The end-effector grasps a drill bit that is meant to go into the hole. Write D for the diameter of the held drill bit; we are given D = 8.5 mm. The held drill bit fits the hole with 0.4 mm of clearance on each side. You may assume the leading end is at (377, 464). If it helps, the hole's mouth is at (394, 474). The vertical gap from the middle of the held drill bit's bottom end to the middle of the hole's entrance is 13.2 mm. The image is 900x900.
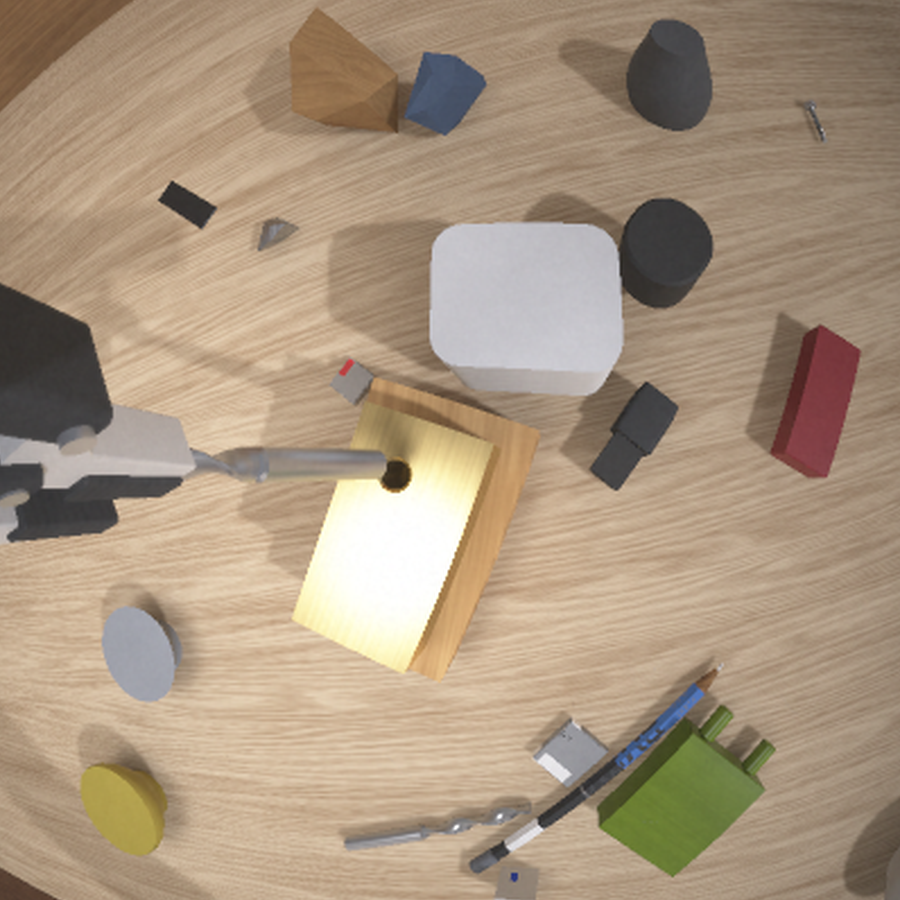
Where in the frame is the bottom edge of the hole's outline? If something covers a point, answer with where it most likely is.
(393, 489)
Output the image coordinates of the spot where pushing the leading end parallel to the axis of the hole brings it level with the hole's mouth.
(390, 465)
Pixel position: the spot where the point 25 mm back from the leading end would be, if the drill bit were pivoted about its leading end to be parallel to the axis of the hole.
(345, 461)
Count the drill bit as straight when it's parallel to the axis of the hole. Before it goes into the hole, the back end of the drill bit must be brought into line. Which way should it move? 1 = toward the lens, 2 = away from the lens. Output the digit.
1
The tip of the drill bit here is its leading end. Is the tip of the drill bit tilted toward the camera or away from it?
toward
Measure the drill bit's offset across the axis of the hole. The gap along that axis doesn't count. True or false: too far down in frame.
False
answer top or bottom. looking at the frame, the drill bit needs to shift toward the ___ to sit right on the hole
bottom
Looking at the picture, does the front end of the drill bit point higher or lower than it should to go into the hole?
higher
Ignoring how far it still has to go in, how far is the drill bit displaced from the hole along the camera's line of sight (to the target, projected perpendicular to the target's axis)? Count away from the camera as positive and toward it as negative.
+1.6 mm
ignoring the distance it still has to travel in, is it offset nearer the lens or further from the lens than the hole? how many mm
further from the lens, 1.6 mm
